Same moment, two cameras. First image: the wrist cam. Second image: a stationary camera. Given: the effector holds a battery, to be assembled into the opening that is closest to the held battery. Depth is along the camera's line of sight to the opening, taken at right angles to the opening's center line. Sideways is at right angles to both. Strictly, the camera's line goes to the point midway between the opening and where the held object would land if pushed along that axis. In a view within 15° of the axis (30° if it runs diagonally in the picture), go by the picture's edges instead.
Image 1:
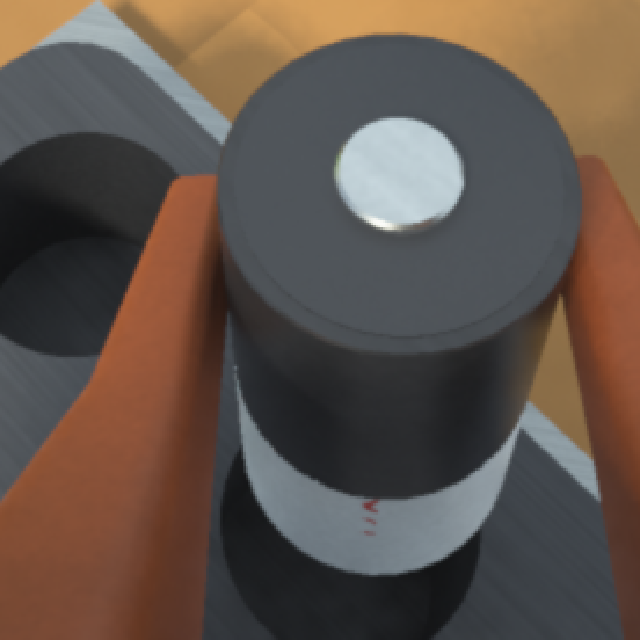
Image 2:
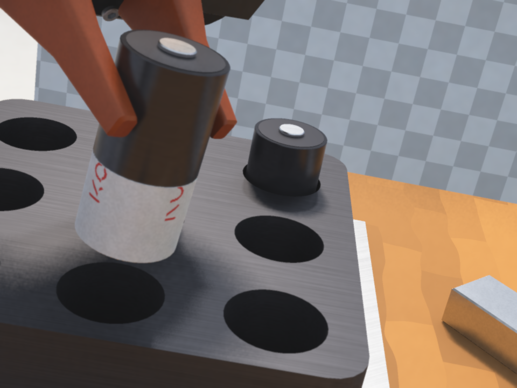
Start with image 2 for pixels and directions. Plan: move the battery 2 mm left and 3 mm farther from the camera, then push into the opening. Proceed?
Not yet. Swing the battery's tail end 7° left, pivoting on its tip. Then make that move, and slide it straight in.
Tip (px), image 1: (375, 435)
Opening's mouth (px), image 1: (351, 517)
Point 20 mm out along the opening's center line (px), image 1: (377, 467)
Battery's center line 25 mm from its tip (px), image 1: (385, 328)
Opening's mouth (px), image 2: (111, 291)
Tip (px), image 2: (125, 234)
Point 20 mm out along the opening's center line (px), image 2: (119, 226)
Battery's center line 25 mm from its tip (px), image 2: (149, 147)
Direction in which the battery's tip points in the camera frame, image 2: [-0.29, 0.86, 0.42]
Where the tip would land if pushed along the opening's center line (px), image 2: (118, 297)
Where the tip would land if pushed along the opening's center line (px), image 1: (351, 486)
